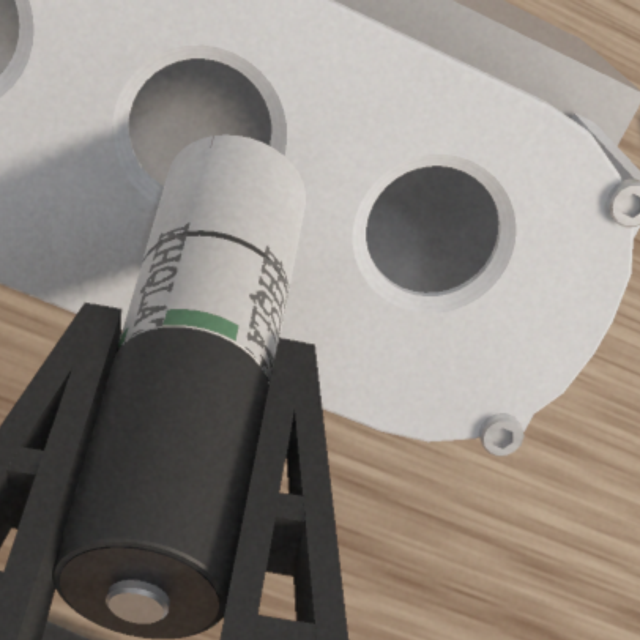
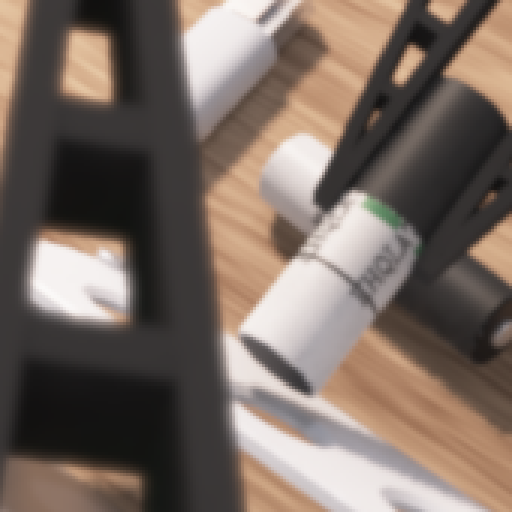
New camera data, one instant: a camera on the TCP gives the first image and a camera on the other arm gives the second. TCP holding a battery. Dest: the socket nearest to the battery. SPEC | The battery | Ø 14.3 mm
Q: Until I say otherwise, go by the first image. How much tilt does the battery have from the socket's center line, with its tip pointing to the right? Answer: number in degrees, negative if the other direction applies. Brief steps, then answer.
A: Tip at [237, 189]
50 mm back along its center line: [139, 595]
If it were straight, that would be at [244, 393]
The difference has a component of 107.5 px to the left
At about 13.32 px/mm, that's 107.5 / 13.32 = 8.1 mm
Its back end leans asin(8.1 / 50) = 9° that way, so its tip points to the right
Answer: 9
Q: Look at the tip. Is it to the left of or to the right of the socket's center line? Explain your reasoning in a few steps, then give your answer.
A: Tip at [237, 189], socket at [200, 134]
Gap along the axis ≈ 4.7 mm
Pushed straight in, it lands at [236, 176]
Its miss has a component of 36.8 px to the right
Scale that way ≈ 9.62 px/mm
Offset = 36.8 / 9.62 = 3.8 mm
Answer: right
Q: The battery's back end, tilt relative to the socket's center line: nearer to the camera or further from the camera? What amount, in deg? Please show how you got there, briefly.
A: If it were straight, the battery would be seen about 17° from end-on
It's seen about 41° from end-on
Its back end leans 41 - 17 = 24° further from the camera, so its tip points nearer to the camera
Answer: 24° further
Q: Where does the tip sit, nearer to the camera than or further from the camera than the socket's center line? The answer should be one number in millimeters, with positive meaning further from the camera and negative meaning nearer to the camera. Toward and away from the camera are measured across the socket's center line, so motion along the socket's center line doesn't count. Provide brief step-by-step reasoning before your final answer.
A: The first image: tip at [237, 189], socket at [200, 134]
The second image: tip at [275, 366], socket at [280, 414]
Let g be the gap along the axis, d the offset away from the first image's camera, and s the offset to the right in the first image
s ≈ 3.8 mm
In the first image it looks 5.2 mm out along the axis: 0.25 g + 0.97 d - 0.05 s = 5.2
In the second image it looks 5.6 mm out along the axis: 0.98 g + 0.22 d = 5.6
Solving: g = 4.7 mm, d = 4.3 mm
Answer: 4.3
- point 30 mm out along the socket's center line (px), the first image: [195, 224]
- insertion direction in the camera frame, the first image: [-0.10, -0.46, 0.88]
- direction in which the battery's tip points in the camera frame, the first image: [0.10, -0.77, 0.62]
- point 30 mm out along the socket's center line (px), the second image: [378, 225]
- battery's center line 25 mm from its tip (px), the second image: [377, 232]
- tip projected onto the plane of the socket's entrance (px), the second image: [260, 395]
